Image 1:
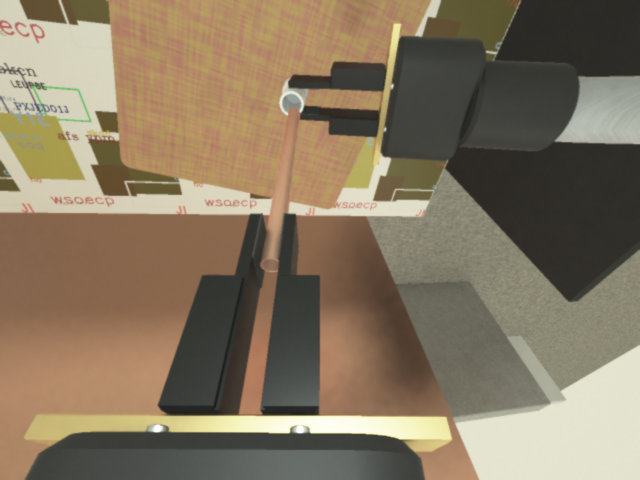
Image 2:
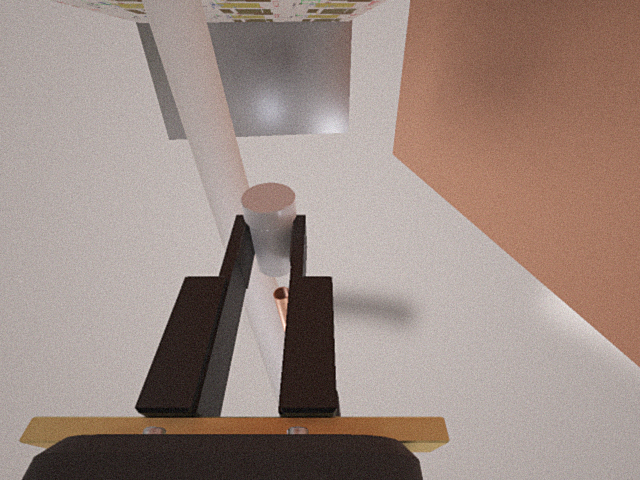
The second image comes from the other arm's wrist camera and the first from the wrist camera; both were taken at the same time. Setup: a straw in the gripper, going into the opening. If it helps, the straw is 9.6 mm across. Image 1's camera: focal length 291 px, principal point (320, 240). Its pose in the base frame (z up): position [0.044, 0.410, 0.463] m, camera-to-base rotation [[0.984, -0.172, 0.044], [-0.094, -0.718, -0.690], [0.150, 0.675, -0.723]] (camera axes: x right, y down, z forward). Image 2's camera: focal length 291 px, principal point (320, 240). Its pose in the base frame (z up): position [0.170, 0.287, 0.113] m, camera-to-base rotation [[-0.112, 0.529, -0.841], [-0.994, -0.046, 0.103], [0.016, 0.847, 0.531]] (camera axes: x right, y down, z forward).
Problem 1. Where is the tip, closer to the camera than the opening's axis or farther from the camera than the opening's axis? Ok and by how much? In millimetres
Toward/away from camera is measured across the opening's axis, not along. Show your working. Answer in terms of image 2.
Image 2: tip at (281, 293), opening at (277, 262)
Image 1: tip at (294, 113), opening at (291, 104)
Let g be the gap along the axis, d the offset away from image 2's camera, and s the offset to the right in image 2
s ≈ -0.1 mm
In image 2 it looks 17.3 mm out along the axis: 0.7 g - 0.72 d = 17.3
In image 1 it looks 4.0 mm across the axis (right is positive): -0.99 d + 0.14 s = 4.0
Solving: g = 20.5 mm, d = -4.1 mm
So: closer, 4.1 mm
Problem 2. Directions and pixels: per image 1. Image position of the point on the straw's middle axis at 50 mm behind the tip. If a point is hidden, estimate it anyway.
(289, 145)
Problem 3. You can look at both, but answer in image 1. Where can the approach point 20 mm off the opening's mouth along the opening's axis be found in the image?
(289, 112)
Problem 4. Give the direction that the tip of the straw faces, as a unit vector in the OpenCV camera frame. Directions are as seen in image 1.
[0.01, -0.73, 0.68]
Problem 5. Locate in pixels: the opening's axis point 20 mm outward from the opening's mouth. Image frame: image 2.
(280, 286)
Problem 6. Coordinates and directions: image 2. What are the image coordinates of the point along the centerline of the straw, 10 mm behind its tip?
(284, 304)
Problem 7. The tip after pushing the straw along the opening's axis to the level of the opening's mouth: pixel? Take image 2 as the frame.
(277, 268)
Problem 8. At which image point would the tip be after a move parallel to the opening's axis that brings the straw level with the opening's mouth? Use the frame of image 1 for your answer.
(296, 105)
